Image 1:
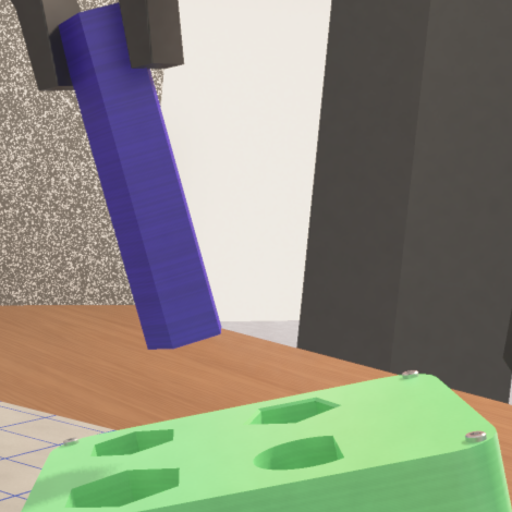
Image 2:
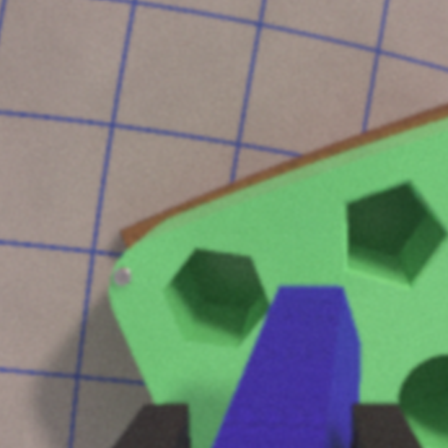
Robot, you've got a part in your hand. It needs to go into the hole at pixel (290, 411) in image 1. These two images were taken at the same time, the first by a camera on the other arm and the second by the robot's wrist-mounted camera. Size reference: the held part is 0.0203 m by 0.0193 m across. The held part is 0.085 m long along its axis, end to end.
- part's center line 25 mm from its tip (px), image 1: (161, 244)
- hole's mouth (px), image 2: (392, 235)
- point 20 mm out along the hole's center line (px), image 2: (400, 251)
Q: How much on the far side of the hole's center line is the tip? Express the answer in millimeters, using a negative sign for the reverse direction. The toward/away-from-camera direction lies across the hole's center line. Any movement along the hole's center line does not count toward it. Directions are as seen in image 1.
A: -7.7
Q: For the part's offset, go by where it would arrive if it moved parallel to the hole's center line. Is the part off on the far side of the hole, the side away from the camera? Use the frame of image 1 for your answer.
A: No
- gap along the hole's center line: 25.3 mm
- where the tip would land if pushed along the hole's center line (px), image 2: (312, 298)
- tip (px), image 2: (311, 327)
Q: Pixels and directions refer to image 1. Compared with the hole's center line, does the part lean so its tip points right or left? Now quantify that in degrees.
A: 3 degrees right
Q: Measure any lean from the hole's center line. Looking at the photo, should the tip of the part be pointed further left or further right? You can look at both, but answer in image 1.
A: It should be pointed further left.
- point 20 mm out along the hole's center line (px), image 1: (275, 337)
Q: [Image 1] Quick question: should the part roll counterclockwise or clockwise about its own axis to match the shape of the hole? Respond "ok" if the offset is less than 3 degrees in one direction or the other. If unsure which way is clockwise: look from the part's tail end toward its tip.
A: counterclockwise
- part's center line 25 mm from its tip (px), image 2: (301, 368)
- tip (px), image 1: (188, 338)
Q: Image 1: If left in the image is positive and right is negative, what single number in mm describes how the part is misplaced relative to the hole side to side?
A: +21.8 mm
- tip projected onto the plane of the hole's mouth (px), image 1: (208, 434)
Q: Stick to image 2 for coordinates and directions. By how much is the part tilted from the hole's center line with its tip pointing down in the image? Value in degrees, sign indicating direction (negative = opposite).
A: -1
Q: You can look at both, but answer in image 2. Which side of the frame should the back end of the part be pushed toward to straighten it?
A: Right
